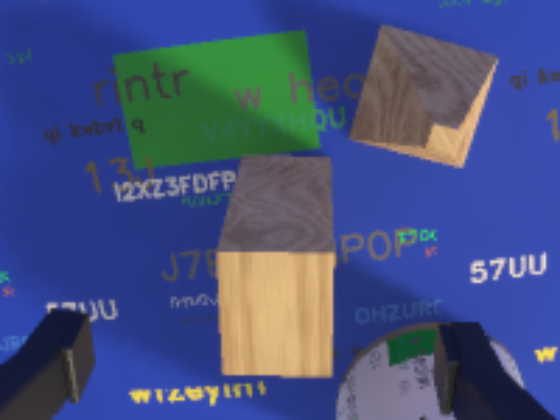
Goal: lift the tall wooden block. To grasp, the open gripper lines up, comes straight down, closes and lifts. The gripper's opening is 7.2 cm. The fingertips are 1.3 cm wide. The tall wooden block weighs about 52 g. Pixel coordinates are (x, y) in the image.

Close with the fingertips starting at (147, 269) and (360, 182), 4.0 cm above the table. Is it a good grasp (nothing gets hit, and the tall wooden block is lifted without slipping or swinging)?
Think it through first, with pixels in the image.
Way in: clear.
The fingers overlap it by 3.4 cm from their tips.
Width at the pads: 3.3 cm
Once gripped, the pads press on it about 10° from head-on.
Weight: about 52 g
Center of mass: (282, 255), 1.4 cm horizontally from the middle of where it's gripped
The pads can hold that.
Answer: Yes
